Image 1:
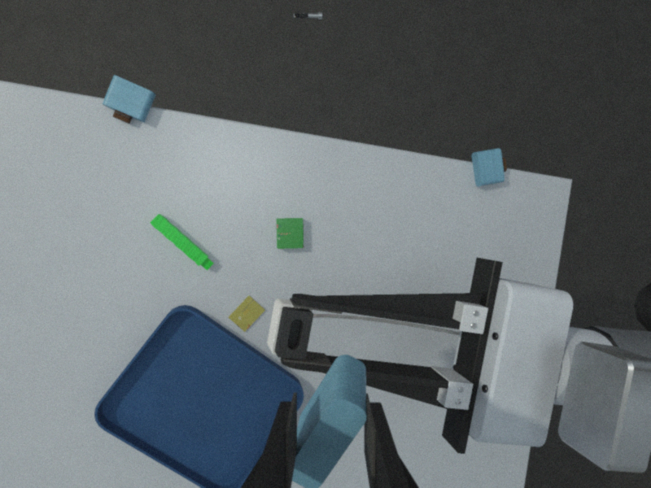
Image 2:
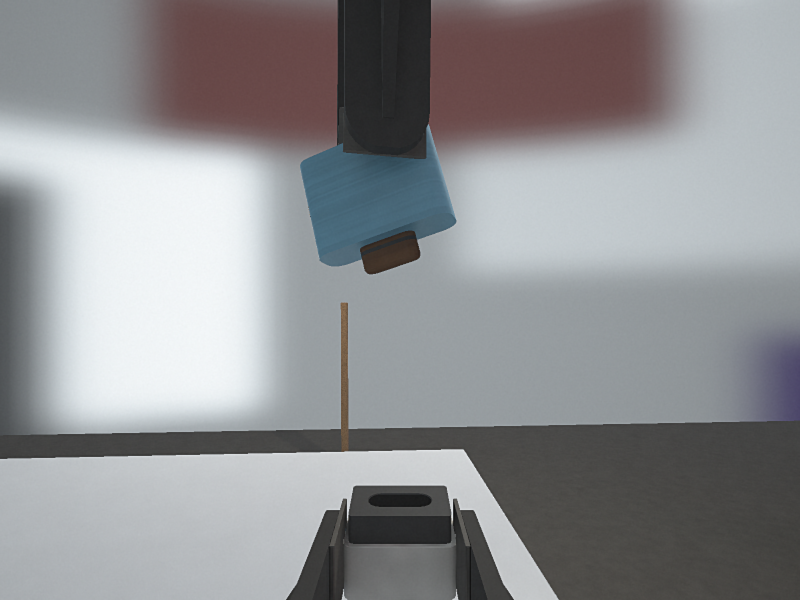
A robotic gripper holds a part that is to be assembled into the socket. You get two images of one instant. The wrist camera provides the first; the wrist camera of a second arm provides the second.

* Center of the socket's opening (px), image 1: (295, 334)
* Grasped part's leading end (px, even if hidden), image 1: (333, 385)
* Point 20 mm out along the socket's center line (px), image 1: (304, 345)
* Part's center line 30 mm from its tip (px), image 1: (327, 433)
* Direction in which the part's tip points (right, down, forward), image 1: [0.09, -0.25, 0.96]
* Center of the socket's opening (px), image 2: (400, 499)
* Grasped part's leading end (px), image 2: (393, 264)
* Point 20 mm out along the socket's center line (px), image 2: (400, 433)
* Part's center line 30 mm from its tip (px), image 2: (369, 168)
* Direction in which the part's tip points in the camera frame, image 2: [0.23, 0.94, -0.24]
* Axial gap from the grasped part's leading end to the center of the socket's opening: 67.7 mm
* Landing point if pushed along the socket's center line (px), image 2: (393, 499)
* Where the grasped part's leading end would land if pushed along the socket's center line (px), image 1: (294, 337)
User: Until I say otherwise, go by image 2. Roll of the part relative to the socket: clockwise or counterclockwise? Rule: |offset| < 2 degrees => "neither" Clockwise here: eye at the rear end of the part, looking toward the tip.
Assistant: Clockwise
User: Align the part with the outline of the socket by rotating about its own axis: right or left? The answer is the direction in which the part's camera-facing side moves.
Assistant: Right
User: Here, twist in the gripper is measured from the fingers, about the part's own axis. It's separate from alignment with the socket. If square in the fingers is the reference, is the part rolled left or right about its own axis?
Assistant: Left
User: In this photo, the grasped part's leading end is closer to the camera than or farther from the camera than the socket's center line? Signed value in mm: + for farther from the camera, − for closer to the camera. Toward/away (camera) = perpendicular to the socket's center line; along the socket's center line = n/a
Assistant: +0.1
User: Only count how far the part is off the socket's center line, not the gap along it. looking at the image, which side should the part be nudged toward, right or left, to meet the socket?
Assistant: right
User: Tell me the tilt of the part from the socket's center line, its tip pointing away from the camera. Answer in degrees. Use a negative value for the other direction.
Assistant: -21.3
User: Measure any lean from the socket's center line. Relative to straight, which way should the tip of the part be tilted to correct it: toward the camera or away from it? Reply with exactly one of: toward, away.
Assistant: away
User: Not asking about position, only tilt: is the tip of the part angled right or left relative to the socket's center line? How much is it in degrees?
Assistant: Right, 13.4 degrees
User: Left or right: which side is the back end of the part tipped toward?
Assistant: Left
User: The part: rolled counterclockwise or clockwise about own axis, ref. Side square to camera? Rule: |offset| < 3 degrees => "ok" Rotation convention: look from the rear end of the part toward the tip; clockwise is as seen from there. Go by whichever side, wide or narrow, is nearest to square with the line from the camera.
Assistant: Clockwise
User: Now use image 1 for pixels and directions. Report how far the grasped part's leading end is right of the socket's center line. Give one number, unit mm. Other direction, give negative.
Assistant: -0.4
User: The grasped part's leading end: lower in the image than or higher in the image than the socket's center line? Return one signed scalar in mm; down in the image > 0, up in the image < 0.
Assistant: +1.8
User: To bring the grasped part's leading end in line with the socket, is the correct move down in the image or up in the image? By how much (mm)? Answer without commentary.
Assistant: Up, 1.8 mm
